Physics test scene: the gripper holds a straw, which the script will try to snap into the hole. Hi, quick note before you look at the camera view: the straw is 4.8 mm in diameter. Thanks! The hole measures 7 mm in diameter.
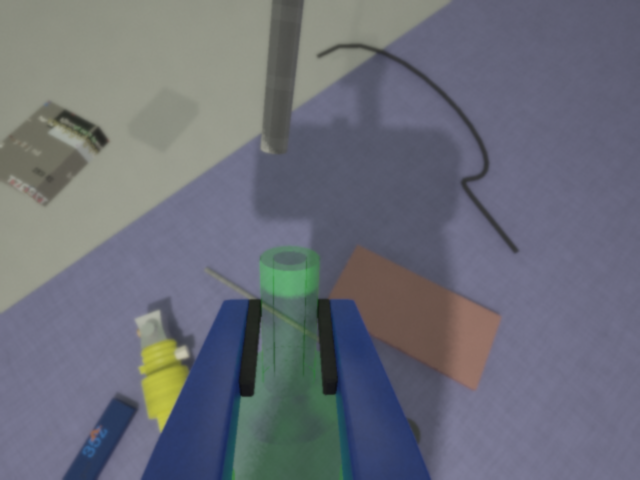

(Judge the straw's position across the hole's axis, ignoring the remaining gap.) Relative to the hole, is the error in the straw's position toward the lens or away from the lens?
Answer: Toward the lens

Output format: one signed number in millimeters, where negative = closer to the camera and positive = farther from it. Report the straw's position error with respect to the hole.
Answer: -2

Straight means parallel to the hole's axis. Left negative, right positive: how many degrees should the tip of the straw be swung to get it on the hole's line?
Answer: 5.8°

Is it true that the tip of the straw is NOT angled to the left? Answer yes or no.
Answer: no

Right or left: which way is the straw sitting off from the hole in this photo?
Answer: left

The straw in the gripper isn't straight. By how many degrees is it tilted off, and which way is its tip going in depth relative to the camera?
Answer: 7.2°, tip away from the camera

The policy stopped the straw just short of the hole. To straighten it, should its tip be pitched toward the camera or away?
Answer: Its tip should be pitched toward the camera.

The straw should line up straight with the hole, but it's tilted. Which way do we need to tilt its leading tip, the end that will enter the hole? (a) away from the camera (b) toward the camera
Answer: b
